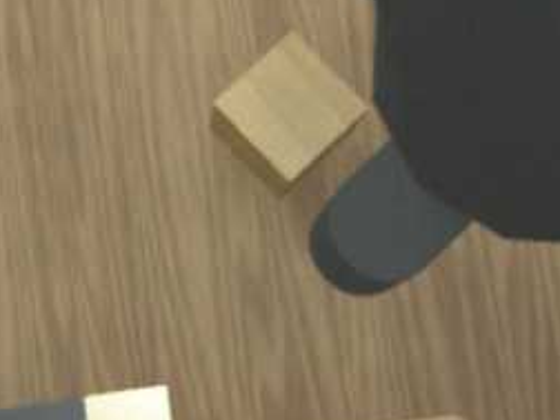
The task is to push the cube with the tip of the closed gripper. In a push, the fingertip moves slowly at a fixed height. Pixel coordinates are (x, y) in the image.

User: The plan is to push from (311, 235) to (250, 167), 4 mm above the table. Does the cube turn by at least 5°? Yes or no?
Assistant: Yes
